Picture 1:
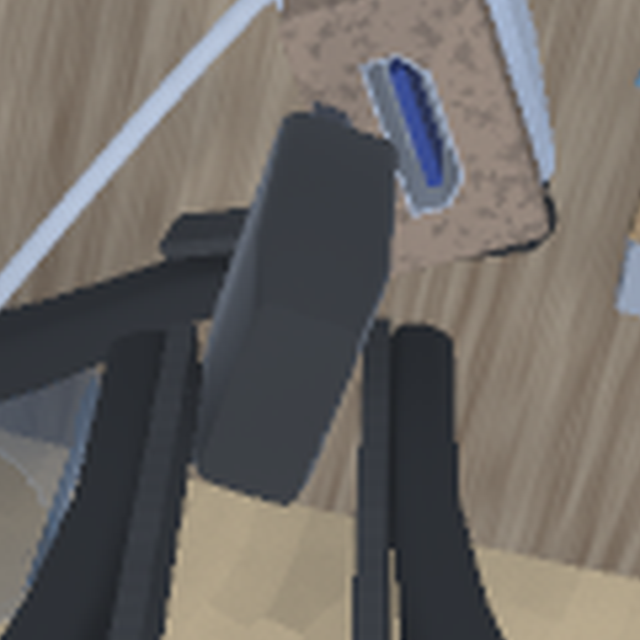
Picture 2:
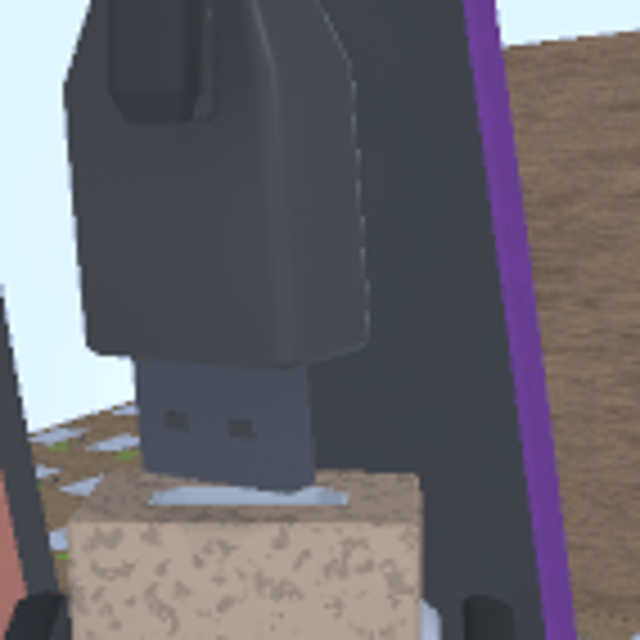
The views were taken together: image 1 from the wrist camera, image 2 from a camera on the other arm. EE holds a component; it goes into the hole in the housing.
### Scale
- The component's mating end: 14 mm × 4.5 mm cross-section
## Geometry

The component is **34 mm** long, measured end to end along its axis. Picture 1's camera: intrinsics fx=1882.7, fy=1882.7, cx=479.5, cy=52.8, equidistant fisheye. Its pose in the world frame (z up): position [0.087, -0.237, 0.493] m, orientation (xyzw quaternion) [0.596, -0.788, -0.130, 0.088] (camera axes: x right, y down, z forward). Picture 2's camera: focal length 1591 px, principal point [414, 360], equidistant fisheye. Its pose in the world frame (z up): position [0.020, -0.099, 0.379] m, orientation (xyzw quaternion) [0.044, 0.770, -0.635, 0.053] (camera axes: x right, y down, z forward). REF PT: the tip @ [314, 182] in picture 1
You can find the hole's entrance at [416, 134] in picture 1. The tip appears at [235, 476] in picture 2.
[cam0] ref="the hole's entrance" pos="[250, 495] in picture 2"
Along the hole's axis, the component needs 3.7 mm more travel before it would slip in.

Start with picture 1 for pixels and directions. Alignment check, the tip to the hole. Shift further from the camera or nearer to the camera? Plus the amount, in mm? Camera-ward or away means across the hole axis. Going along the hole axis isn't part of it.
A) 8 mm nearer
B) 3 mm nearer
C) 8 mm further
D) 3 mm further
B

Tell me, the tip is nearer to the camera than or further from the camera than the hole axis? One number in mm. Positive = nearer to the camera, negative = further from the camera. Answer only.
-3

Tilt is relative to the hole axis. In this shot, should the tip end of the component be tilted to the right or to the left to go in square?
It should be tilted to the left.

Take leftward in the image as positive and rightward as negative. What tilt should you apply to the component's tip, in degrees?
2°

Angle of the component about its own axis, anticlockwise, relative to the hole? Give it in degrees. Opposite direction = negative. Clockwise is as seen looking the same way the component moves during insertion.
-36

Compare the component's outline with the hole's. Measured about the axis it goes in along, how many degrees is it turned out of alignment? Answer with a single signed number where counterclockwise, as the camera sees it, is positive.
-36 degrees

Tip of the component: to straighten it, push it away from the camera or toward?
Toward

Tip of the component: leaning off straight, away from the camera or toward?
Away

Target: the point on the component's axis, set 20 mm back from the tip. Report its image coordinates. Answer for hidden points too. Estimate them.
[293, 304]

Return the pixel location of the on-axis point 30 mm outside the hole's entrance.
[422, 337]

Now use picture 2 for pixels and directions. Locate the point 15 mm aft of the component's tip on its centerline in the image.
[216, 264]

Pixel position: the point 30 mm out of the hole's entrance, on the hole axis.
[244, 96]

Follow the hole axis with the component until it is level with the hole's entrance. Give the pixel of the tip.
[236, 527]

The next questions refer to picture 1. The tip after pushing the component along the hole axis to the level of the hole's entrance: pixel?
[315, 160]
